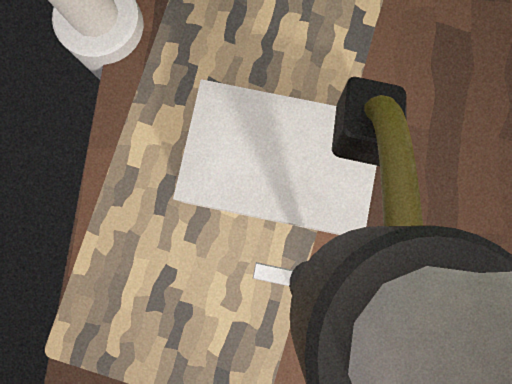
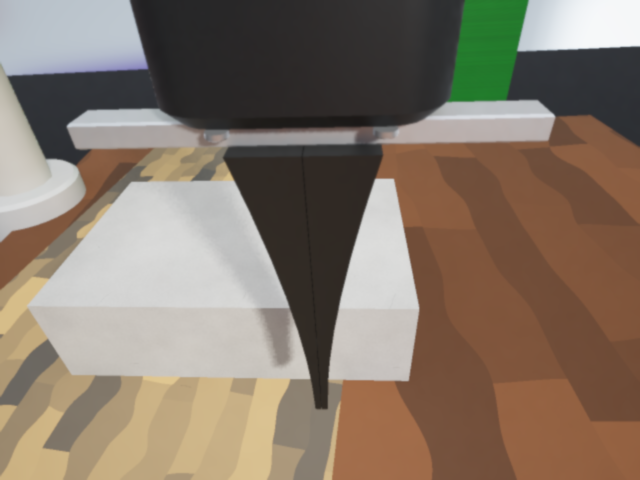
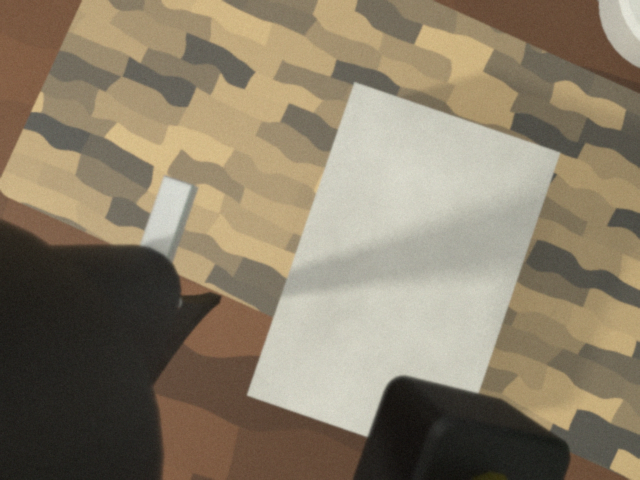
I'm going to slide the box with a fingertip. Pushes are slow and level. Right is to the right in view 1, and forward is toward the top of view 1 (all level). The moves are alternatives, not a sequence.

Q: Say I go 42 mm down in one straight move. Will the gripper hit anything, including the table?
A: Yes

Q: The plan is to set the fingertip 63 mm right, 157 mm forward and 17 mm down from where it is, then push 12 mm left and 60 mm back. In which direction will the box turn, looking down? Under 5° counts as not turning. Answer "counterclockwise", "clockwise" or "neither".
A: clockwise

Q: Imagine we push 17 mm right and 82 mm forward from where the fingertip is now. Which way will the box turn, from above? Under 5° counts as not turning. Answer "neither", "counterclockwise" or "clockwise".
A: counterclockwise

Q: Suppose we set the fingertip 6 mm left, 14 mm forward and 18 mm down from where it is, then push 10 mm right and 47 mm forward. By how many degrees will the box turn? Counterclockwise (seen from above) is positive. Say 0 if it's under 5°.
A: 11

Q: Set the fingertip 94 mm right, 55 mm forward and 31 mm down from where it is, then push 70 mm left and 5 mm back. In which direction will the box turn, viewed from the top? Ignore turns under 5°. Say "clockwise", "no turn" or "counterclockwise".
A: clockwise

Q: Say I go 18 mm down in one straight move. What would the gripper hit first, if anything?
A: Nothing

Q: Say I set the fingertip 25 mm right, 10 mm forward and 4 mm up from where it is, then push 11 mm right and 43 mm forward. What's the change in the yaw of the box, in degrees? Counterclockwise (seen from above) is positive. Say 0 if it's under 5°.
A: 11

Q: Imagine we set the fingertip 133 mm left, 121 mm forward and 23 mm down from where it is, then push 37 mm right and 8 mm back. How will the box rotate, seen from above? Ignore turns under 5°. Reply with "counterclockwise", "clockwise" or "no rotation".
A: no rotation

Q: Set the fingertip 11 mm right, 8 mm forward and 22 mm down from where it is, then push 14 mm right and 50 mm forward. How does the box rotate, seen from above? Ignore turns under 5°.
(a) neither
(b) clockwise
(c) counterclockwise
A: c

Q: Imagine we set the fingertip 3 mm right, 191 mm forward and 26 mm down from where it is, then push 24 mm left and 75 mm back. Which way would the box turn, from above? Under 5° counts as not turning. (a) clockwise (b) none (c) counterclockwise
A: b

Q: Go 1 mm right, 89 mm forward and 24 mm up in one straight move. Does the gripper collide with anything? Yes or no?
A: Yes

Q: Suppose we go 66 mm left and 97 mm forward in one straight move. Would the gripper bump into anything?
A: Yes.

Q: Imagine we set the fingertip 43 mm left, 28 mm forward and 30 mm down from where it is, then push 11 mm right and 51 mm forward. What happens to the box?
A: It slides along with almost no turn.

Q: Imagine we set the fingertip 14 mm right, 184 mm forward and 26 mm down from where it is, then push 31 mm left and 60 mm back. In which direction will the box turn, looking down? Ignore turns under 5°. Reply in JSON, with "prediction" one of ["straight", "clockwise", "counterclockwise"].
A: {"prediction": "straight"}
